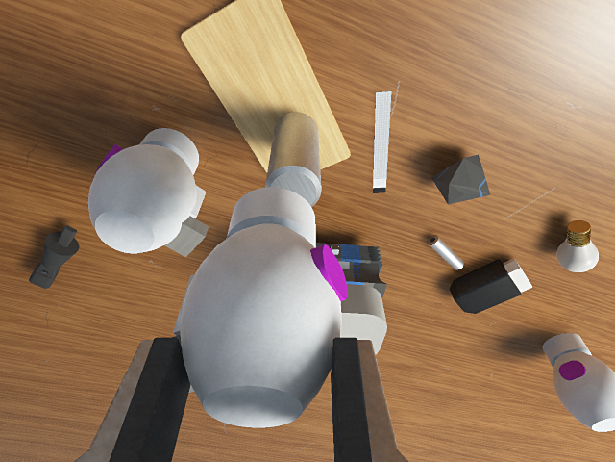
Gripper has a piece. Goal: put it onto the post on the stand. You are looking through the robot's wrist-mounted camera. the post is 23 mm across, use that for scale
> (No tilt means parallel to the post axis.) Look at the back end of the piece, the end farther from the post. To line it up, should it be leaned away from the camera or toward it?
Toward it
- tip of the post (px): (293, 192)
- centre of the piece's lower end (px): (274, 220)
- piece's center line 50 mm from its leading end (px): (260, 341)
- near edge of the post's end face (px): (295, 172)
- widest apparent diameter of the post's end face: 47 px
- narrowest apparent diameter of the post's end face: 39 px
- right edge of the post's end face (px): (316, 195)
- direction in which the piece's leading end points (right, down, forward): [0.00, -0.67, 0.74]
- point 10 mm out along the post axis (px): (292, 207)
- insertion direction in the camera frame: [0.00, -0.64, 0.77]

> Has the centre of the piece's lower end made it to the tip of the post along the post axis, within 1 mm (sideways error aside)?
no
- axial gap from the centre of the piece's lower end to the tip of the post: 18.2 mm
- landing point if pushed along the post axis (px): (277, 192)
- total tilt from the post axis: 2.6°
